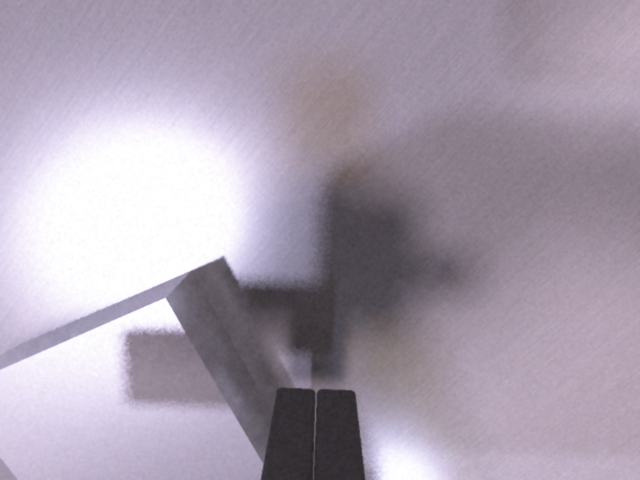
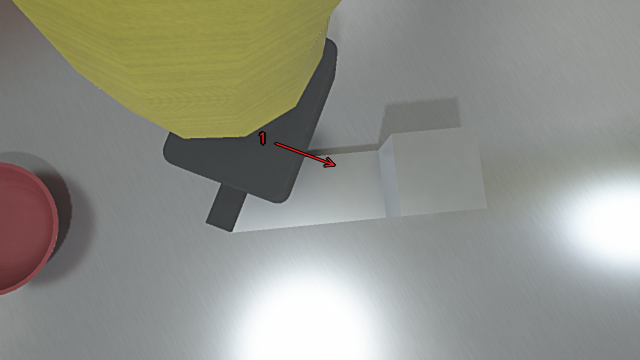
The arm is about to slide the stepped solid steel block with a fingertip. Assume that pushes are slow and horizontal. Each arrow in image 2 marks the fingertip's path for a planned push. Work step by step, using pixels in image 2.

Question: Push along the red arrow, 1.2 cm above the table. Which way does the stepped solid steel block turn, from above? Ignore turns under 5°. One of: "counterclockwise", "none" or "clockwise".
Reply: Center of mass: (381, 182)
Path: (275, 143) to (333, 164)
Looking along the push, its line passes 0.2 cm left of the center of mass.
The fingertip meets that side 64° from head-on, so it slides along it, and the force ends up right of the center of mass.
That turns it counterclockwise.
Answer: counterclockwise
